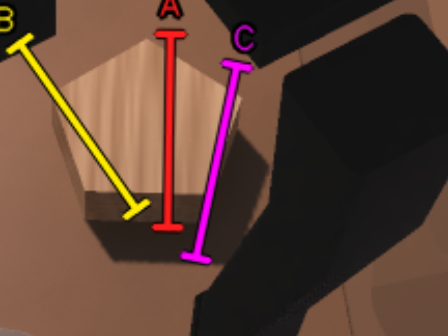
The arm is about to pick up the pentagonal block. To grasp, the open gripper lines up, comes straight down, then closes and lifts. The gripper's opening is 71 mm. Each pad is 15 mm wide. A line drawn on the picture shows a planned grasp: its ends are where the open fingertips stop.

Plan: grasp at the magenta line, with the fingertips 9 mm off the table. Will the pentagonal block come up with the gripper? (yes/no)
yes
